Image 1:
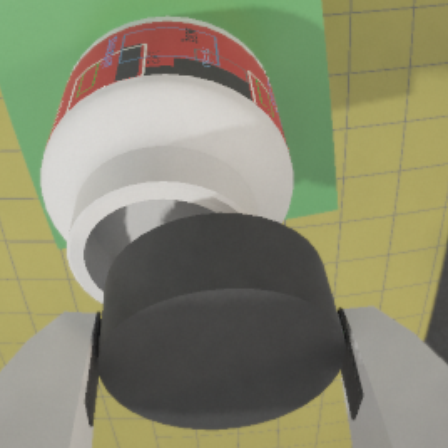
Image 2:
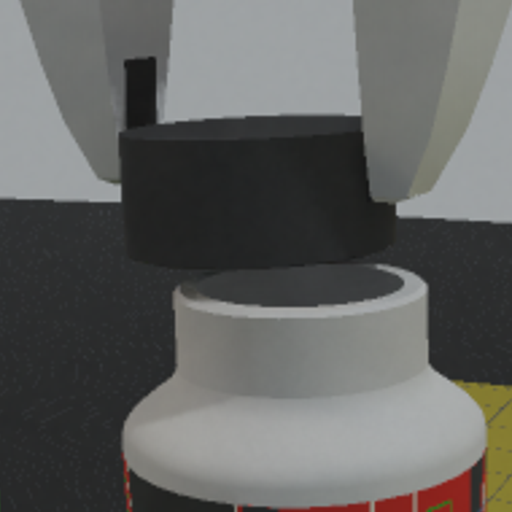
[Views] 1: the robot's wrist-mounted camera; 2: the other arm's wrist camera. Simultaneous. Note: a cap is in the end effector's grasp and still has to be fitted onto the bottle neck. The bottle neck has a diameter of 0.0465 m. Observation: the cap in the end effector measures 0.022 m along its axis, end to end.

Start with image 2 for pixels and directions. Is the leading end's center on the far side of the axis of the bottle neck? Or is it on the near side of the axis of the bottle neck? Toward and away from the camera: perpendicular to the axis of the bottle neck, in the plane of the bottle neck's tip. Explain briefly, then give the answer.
Image 2: leading end at (260, 244), bottle neck at (300, 283)
Image 1: leading end at (216, 294), bottle neck at (165, 261)
Let g be the gap along the axis, d the offset away from image 2's camera, and s the offset to the right in image 2
s ≈ -7.2 mm
In image 2 it looks 7.6 mm out along the axis: 0.98 g + 0.21 d = 7.6
In image 1 it looks 12.0 mm across the axis (right is positive): 0.54 d - 0.84 s = 12.0
Solving: g = 5.4 mm, d = 11.0 mm
=> Far side

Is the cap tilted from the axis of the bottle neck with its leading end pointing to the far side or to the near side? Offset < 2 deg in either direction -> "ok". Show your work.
If it were straight, the cap would be seen about 80° from end-on
It's seen about 80° from end-on
Its rear end leans 80 - 80 = 0°
=> ok

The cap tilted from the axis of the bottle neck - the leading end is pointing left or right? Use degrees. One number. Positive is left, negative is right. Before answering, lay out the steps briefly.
Leading end at (260, 244)
20 mm back along its center line: (256, 138)
If it were straight, that would be at (258, 139)
The difference has a component of 1.8 px left
At about 5.35 px/mm, that's 1.8 / 5.35 = 0.3 mm
Its rear end leans asin(0.3 / 20) = 1° that way, so its leading end points right
=> -1
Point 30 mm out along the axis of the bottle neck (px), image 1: (162, 362)
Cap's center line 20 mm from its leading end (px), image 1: (222, 361)
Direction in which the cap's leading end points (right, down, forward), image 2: [0.02, 0.97, 0.26]
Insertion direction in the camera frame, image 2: [0.00, 0.96, 0.27]
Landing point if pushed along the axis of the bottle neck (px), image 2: (261, 272)
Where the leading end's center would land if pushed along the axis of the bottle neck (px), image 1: (215, 277)
